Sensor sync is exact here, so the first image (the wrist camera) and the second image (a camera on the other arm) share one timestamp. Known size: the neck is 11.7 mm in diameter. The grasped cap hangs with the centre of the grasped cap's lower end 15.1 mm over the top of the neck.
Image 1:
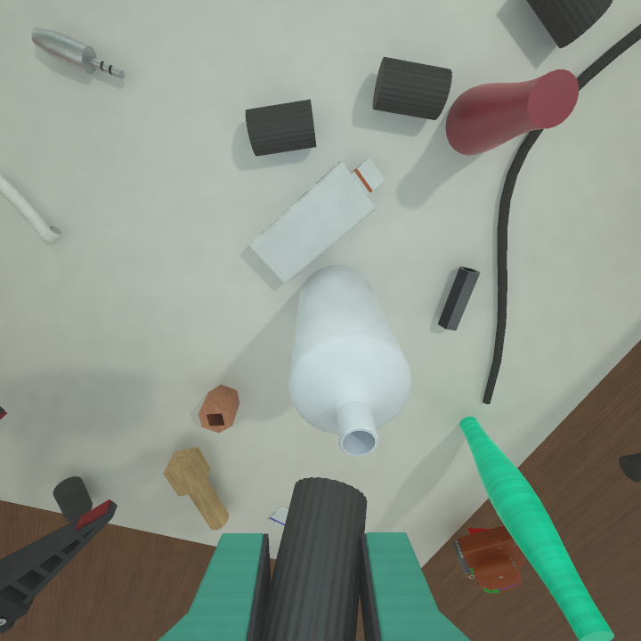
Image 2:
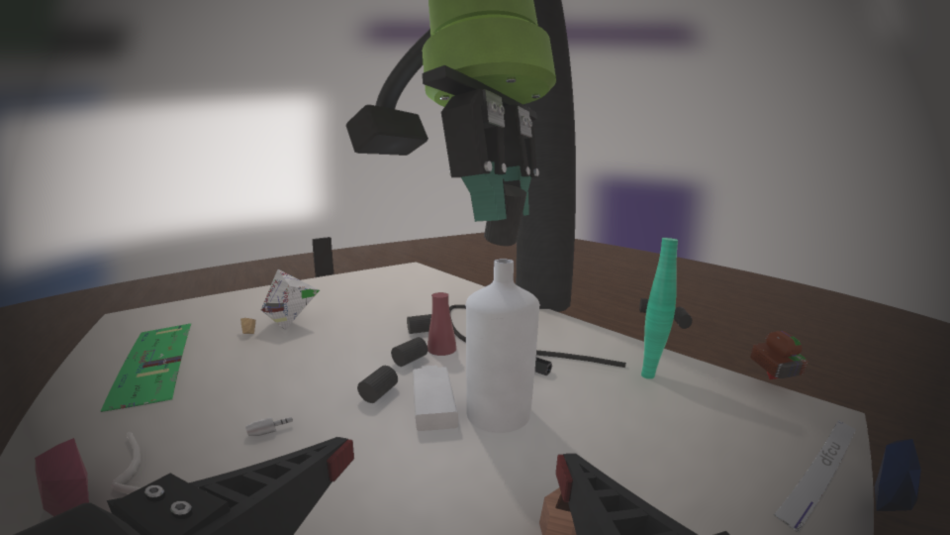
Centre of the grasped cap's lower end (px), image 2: (500, 238)
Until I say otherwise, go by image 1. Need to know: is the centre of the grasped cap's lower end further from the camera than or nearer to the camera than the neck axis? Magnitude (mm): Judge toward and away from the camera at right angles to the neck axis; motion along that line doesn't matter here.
0.7 mm further
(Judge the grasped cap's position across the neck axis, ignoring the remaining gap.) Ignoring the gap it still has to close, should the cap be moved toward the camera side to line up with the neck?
Yes
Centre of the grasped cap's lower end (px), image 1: (330, 494)
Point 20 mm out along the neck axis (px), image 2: (504, 227)
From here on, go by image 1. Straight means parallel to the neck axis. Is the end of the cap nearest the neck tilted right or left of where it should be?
right
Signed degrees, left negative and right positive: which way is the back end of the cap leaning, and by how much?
-14°
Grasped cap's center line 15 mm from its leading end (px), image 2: (505, 213)
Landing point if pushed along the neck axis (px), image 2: (499, 264)
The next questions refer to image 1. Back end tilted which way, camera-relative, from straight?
Away from the camera.
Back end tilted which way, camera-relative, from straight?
Away from the camera.
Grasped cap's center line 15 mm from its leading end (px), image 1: (318, 566)
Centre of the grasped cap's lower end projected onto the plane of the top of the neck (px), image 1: (328, 447)
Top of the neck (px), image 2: (503, 261)
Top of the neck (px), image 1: (358, 442)
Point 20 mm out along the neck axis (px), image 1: (369, 508)
